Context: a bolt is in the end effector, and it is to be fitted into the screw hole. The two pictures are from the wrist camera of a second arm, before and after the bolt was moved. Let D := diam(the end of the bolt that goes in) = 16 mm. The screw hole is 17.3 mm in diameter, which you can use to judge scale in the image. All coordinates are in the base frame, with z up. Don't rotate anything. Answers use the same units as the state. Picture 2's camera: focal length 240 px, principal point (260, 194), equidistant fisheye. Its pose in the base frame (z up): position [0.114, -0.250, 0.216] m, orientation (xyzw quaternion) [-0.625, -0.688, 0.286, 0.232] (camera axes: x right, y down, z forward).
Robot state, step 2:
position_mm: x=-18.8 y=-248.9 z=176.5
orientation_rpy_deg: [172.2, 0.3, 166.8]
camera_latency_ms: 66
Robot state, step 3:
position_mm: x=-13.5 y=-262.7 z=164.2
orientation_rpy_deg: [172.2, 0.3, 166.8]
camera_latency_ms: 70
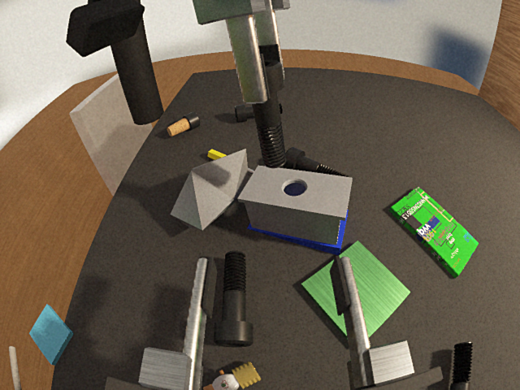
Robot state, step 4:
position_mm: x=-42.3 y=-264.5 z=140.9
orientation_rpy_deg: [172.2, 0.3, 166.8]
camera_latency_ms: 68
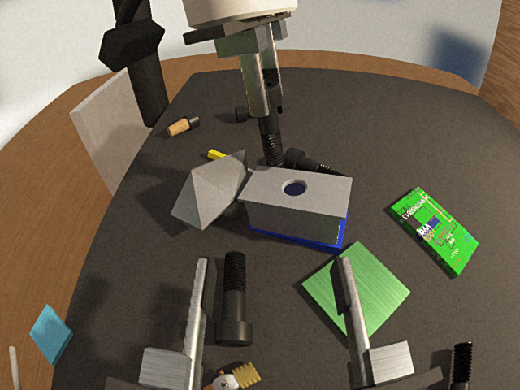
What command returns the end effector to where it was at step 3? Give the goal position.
x=-13.5 y=-262.7 z=164.2
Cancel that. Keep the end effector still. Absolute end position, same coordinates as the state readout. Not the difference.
x=-42.3 y=-264.5 z=140.9
